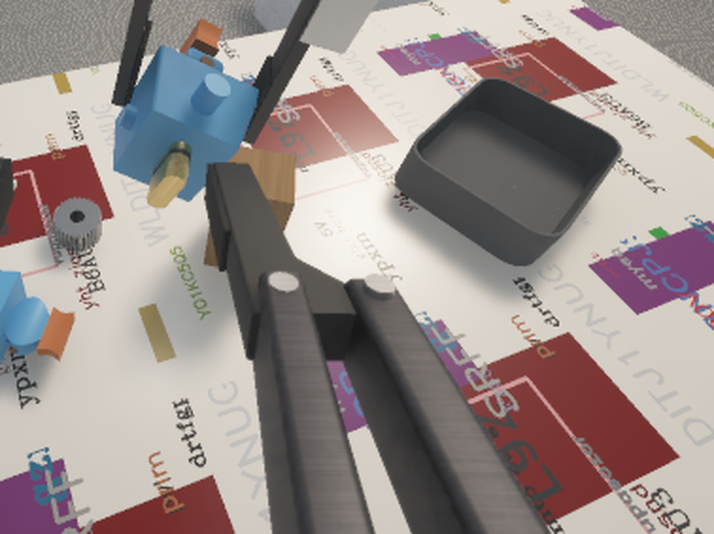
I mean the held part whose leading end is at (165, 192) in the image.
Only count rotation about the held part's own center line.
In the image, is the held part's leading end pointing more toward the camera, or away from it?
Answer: Toward
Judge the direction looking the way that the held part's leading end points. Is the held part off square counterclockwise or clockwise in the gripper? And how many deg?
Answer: Counterclockwise, 11°
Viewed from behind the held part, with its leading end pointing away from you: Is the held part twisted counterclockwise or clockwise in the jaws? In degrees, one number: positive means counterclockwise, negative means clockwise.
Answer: +11
